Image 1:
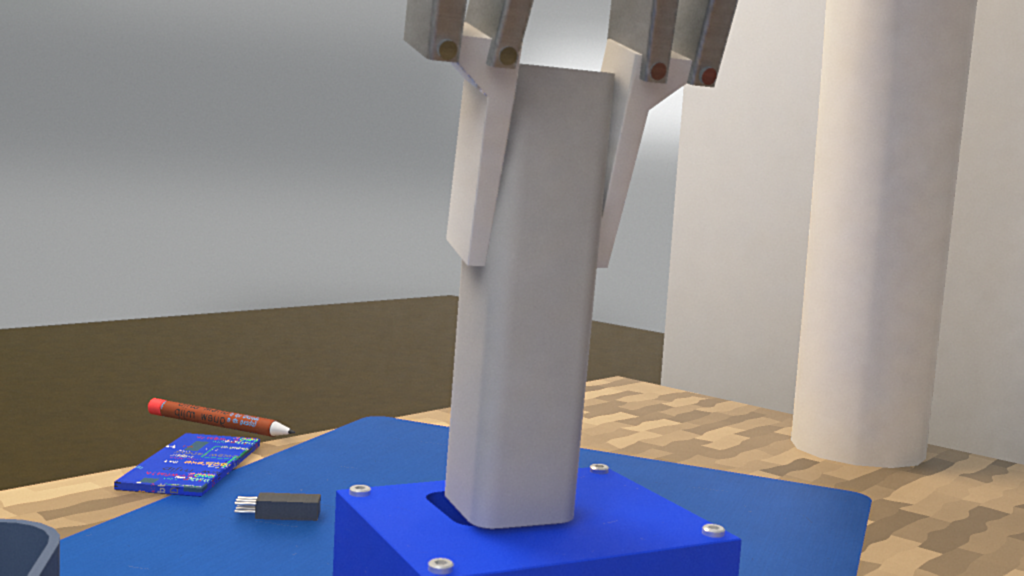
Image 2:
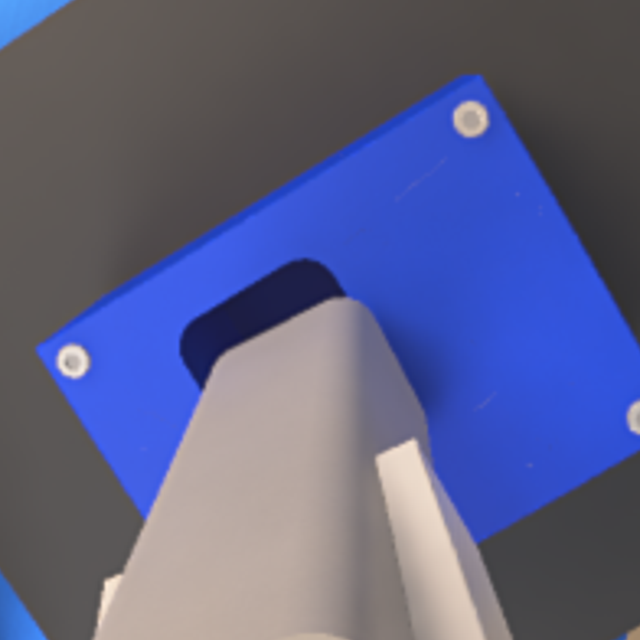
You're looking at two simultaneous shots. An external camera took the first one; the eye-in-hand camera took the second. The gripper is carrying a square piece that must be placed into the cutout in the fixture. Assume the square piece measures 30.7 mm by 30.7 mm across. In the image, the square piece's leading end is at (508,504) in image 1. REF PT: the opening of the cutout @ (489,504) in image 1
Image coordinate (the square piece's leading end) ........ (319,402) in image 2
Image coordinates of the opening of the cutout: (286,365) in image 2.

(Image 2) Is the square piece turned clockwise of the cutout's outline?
Yes.
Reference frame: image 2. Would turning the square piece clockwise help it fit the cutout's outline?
No.
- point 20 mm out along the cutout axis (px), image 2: (275,394)
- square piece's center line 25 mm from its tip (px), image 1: (515,419)
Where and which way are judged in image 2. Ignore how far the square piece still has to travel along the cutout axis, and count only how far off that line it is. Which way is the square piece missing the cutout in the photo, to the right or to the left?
It's missing it to the right.
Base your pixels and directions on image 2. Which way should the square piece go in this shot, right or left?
It should go left.
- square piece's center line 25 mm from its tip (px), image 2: (313,450)
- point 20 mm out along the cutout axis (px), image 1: (493,437)
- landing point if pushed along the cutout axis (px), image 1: (507,513)
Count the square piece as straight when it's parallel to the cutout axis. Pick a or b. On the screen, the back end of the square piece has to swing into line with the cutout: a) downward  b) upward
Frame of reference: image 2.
b
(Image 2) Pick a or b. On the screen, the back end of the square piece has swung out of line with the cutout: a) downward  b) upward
a
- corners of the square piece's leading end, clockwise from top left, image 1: (439,489), (535,482), (581,521), (476,529)
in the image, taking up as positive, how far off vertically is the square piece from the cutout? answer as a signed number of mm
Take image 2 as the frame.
-5.8 mm
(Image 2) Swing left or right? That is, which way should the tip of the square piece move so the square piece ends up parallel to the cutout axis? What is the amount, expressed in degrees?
1° right
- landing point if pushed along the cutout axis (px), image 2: (320,399)
